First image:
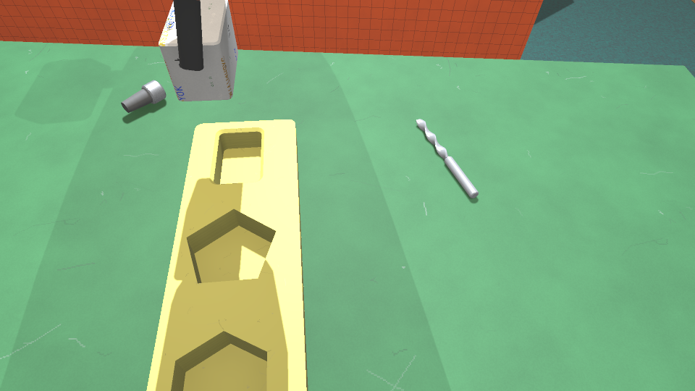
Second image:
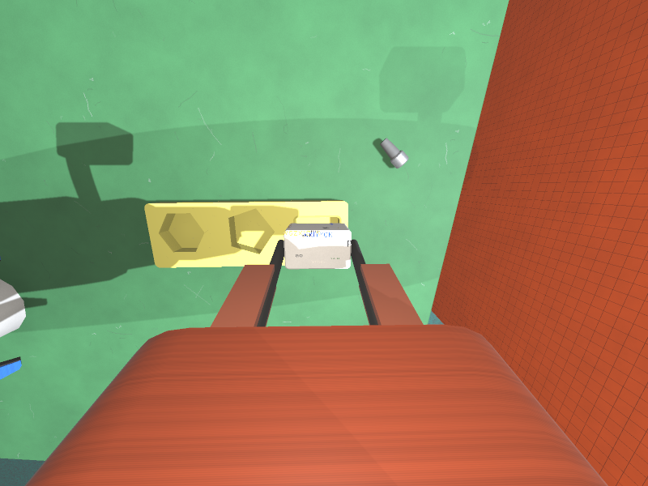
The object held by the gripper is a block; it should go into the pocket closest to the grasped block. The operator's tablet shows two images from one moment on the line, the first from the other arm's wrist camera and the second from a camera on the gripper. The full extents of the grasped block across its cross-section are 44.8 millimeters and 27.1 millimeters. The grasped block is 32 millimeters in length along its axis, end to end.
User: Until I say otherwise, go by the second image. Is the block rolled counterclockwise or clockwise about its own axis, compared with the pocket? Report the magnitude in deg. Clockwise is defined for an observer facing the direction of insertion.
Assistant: clockwise, 0.7°
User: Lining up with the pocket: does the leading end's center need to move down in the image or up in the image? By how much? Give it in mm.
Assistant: down, 4 mm
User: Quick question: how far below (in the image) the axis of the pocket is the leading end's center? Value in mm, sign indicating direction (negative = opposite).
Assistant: -4
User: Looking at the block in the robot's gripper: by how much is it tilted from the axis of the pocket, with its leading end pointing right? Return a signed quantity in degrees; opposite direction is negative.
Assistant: 0.0
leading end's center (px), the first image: [210, 75]
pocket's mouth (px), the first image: [238, 154]
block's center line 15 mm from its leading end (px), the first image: [203, 49]
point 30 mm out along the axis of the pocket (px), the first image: [229, 118]
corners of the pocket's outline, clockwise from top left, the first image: [218, 131], [261, 129], [259, 179], [212, 182]
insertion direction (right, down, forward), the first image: [-0.03, 0.63, 0.77]
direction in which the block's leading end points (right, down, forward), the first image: [-0.03, 0.63, 0.77]
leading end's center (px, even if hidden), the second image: [317, 239]
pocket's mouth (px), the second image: [317, 231]
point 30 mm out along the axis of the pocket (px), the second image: [317, 237]
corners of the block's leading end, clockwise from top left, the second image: [290, 223], [345, 223], [344, 254], [291, 255]
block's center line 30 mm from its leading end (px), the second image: [317, 249]
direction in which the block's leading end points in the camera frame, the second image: [-0.03, -0.24, 0.97]
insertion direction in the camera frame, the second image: [-0.03, -0.24, 0.97]
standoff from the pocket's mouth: 60 mm
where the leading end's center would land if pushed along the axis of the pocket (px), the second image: [317, 226]
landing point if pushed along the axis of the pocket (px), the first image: [231, 154]
